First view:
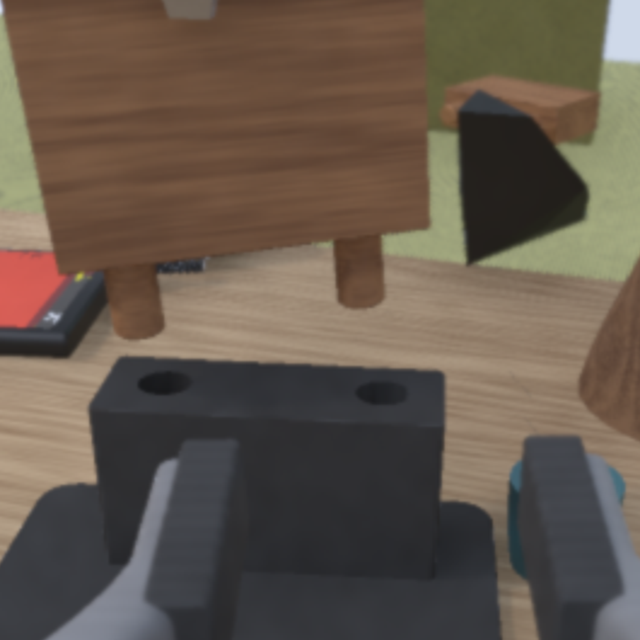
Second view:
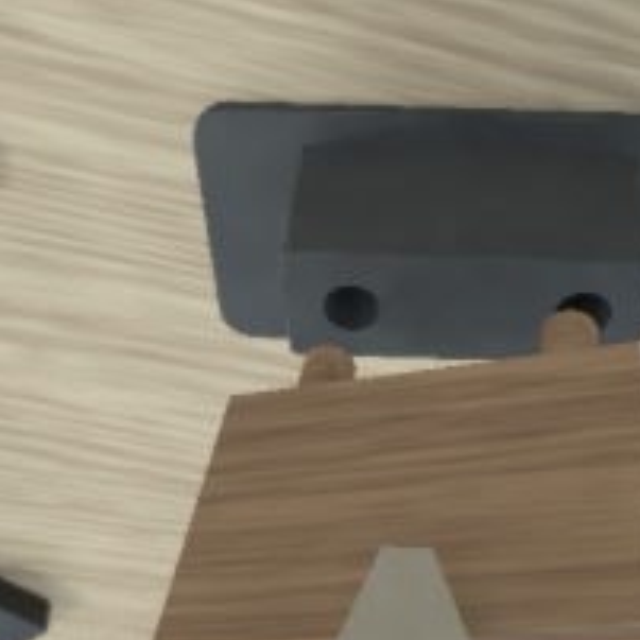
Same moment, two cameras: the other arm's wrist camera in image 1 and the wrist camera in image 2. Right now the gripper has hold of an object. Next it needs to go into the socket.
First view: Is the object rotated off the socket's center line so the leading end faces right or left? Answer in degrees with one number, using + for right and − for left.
4.5
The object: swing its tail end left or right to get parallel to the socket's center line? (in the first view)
Right
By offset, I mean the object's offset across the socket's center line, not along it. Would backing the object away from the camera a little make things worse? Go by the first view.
Yes
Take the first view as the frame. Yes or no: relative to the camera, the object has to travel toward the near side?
Yes
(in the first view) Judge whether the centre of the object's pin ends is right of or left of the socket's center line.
Left
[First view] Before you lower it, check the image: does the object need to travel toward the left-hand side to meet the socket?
No
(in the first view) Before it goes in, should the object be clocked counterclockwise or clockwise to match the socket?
clockwise
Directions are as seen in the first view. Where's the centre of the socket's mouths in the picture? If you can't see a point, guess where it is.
(273, 388)
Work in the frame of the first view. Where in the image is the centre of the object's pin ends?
(253, 316)
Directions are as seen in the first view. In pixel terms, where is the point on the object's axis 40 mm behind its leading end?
(224, 78)
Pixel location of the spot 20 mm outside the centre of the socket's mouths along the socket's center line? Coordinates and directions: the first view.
(270, 282)
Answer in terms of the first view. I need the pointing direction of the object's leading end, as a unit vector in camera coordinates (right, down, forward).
[0.05, 0.86, 0.51]
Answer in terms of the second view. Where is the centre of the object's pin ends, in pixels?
(445, 347)
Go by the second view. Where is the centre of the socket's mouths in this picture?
(466, 312)
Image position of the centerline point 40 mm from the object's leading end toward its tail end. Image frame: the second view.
(422, 545)
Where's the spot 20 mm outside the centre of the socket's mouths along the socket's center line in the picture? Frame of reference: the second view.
(468, 394)
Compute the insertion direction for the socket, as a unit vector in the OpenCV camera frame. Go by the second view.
[0.03, -0.75, 0.66]
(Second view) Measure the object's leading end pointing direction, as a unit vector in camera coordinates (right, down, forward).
[0.11, -0.75, 0.65]
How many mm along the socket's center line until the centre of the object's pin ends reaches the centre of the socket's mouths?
12 mm
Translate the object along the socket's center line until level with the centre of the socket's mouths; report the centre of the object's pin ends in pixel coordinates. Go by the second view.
(445, 297)
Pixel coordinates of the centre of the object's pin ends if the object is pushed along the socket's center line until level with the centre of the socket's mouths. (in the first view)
(255, 380)
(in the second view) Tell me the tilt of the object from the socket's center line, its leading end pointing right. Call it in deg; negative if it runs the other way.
4.6
